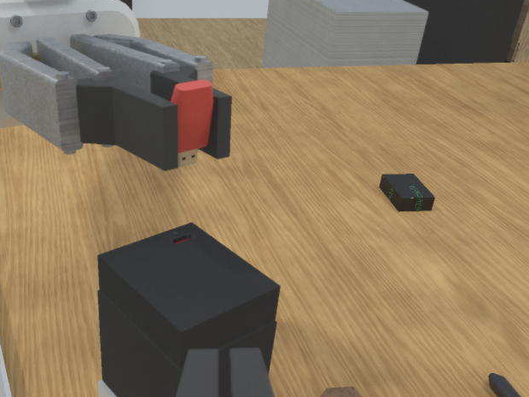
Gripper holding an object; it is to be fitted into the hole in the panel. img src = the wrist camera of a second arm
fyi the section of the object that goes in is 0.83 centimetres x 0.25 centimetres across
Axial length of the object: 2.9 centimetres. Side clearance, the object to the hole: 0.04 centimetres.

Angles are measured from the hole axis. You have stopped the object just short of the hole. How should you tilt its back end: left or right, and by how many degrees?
Left, 3°
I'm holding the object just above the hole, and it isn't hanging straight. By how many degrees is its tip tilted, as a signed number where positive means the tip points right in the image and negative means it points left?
-3°
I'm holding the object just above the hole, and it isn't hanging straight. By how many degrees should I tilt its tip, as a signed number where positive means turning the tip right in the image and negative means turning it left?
3°
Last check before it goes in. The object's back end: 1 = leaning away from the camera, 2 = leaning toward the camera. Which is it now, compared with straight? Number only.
2
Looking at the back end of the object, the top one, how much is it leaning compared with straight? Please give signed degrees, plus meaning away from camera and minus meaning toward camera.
-6°
